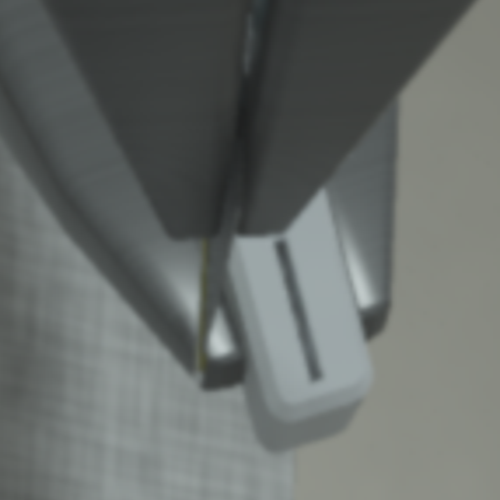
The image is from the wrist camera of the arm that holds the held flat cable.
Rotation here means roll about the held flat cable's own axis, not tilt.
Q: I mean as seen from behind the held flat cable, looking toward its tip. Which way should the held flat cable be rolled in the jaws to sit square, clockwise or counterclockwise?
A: Counterclockwise
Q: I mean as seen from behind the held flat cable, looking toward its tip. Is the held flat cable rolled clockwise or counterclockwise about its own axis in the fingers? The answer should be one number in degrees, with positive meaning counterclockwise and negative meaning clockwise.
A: -3
